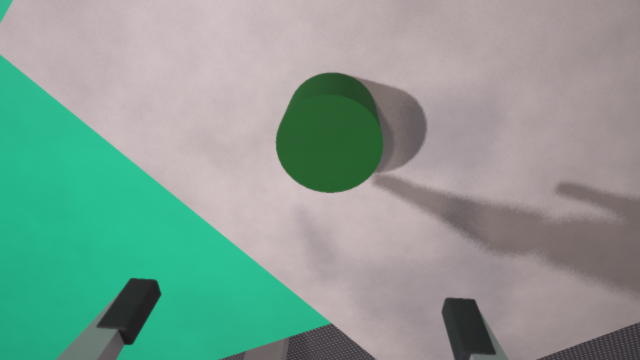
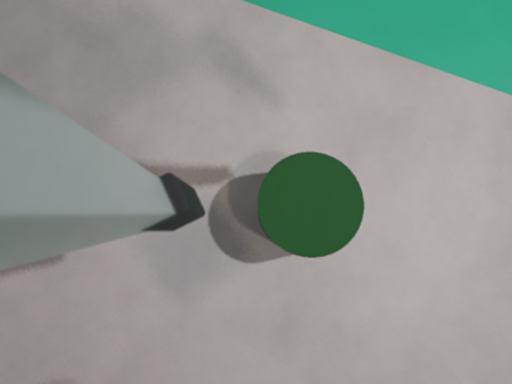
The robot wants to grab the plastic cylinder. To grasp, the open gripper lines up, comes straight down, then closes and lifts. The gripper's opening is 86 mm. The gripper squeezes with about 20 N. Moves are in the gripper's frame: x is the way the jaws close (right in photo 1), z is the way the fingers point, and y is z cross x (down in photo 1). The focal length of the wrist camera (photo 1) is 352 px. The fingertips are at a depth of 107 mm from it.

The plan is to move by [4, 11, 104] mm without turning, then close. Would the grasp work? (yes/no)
no

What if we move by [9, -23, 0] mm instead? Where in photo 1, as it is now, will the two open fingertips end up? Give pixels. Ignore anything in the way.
[174, 229] and [494, 246]

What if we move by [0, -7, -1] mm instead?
[153, 274] and [448, 292]

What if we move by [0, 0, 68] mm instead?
[225, 177] and [408, 186]

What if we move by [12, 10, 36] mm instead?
[233, 237] and [446, 248]
